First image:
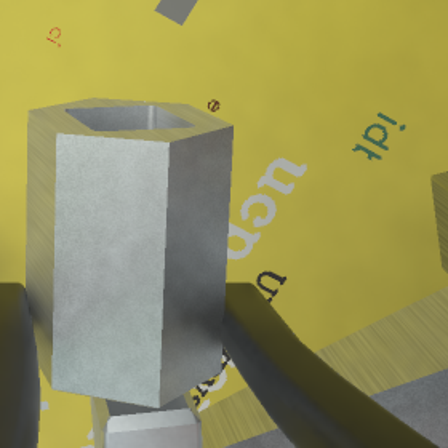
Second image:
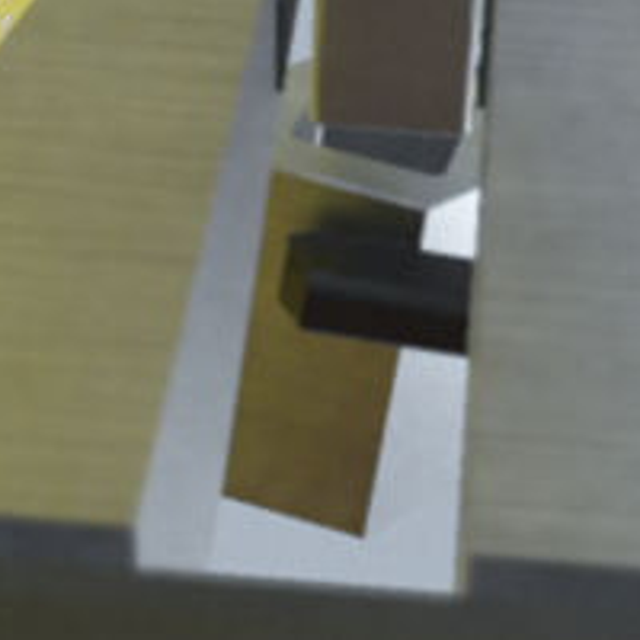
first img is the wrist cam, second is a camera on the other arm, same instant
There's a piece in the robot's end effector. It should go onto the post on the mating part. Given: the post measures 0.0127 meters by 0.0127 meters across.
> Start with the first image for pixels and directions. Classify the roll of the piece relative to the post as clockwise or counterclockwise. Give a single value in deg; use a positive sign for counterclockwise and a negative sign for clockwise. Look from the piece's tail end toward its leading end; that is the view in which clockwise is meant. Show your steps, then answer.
Across its leading end, its midline runs from (37, 365) to (198, 350)
Matched to the post, that would run from (34, 357) to (204, 357)
So it's rolled about 11° counterclockwise
Final answer: +11

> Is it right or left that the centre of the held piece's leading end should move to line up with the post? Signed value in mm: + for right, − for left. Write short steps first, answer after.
Leading end at (119, 357), post at (141, 388)
Gap along the axis ≈ 4.4 mm
Pushed straight on, it lands at (121, 386)
Its miss has a component of 19.5 px left
Scale that way ≈ 7.66 px/mm
Offset = 19.5 / 7.66 = 2.5 mm
Final answer: +2.5

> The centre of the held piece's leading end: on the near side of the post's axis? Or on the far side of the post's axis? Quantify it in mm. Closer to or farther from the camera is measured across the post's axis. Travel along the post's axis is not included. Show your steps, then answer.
The first image: leading end at (119, 357), post at (141, 388)
The second image: leading end at (384, 120), post at (393, 94)
Let g be the gap along the axis, d the offset away from the first image's camera, and s the offset to the right in the first image
s ≈ -2.6 mm
In the first image it looks 3.8 mm out along the axis: 0.81 g + 0.58 d + 0.01 s = 3.8
In the second image it looks -0.6 mm across the axis (right is positive): -0.99 d + 0.11 s = -0.6
Solving: g = 4.5 mm, d = 0.3 mm
Final answer: far side, 0.3 mm

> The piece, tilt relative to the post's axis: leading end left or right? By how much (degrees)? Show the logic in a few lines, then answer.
Leading end at (119, 357)
30 mm back along its center line: (126, 136)
If it were straight, that would be at (102, 145)
The difference has a component of 24.6 px right
At about 8.14 px/mm, that's 24.6 / 8.14 = 3.0 mm
Its tail end leans asin(3.0 / 30) = 6° that way, so its leading end points left
Final answer: left, 6°

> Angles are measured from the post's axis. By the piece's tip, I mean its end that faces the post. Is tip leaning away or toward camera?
toward

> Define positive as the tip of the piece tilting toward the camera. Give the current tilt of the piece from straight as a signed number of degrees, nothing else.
7
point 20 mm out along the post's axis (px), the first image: (131, 251)
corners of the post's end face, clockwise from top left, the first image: (95, 368), (171, 360), (191, 409), (108, 418)
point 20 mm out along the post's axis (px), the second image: (382, 286)
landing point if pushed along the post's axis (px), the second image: (387, 76)

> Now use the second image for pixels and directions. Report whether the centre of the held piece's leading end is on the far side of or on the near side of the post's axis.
far side
